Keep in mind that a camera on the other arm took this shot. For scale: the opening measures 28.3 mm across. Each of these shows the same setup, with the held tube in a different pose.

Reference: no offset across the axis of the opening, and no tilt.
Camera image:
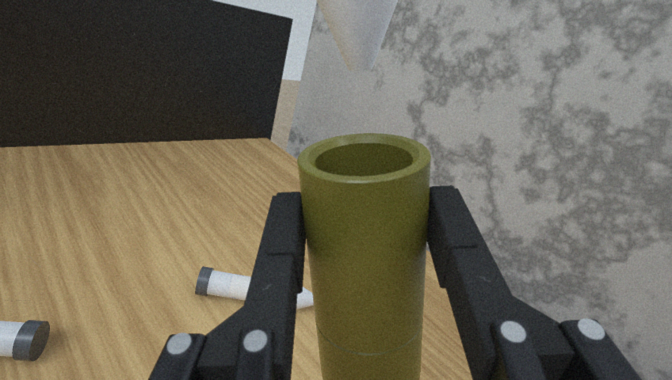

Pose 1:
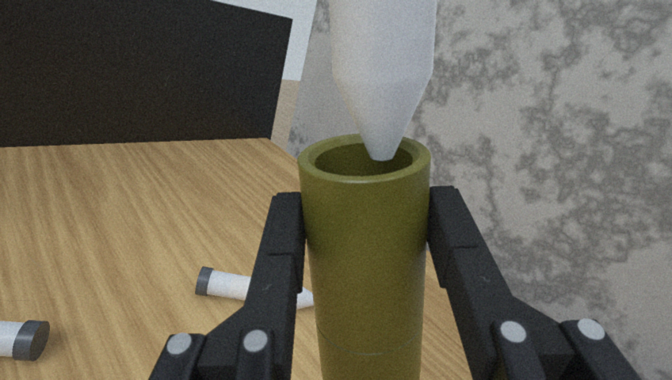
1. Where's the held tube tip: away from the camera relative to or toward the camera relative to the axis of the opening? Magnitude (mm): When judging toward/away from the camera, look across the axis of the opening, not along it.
3.4 mm toward
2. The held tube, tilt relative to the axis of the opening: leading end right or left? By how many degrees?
0.8° left
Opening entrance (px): (363, 153)
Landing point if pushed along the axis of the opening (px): (381, 157)

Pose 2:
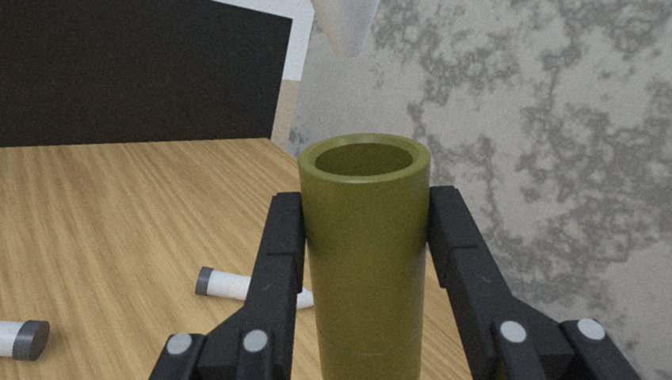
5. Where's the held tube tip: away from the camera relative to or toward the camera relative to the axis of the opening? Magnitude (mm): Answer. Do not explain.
1.1 mm away
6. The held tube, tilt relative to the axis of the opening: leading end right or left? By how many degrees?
0.0°
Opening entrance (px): (363, 153)
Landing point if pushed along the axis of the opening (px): (352, 152)
